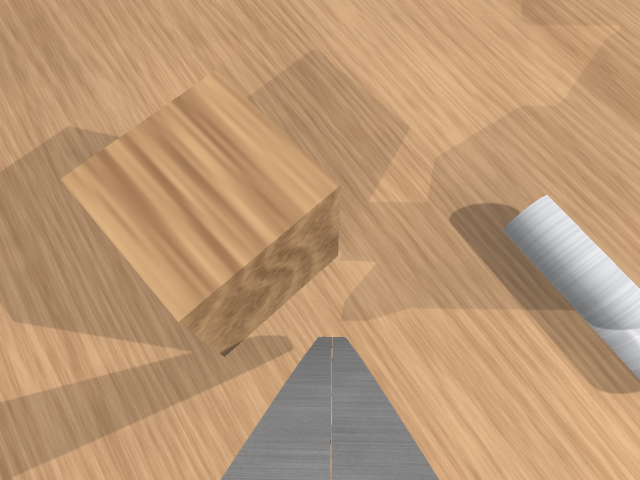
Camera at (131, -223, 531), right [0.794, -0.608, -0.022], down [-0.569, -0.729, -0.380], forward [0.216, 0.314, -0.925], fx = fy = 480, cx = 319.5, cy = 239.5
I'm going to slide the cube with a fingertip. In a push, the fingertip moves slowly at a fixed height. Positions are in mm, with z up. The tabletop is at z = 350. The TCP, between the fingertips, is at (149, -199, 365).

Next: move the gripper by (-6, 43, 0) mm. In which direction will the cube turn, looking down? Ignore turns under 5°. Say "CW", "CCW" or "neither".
neither

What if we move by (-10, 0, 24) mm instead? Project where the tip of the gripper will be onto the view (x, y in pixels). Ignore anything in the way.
(305, 347)

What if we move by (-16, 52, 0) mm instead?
(212, 257)

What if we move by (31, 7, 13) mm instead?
(391, 263)
